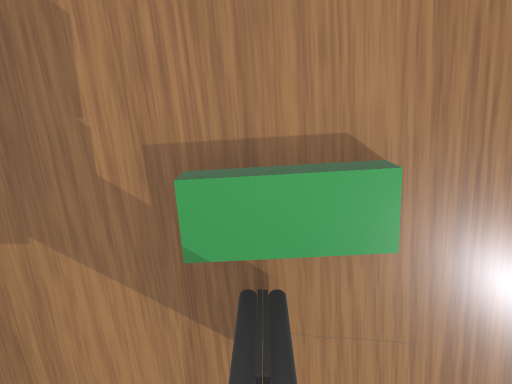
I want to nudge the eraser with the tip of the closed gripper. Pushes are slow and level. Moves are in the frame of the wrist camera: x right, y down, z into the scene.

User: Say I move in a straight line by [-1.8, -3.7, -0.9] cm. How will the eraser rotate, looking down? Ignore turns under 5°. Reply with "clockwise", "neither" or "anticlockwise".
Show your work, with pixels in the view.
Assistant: The push goes from [262, 325] to [192, 193].
In the view, it goes mostly up.
The center of mass is at [286, 210].
The push's line passes left of the center of mass.
Pushing up, left of the center of mass, turns it clockwise.
Answer: clockwise

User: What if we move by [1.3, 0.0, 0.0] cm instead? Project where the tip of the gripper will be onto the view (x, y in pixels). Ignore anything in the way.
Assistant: [308, 325]
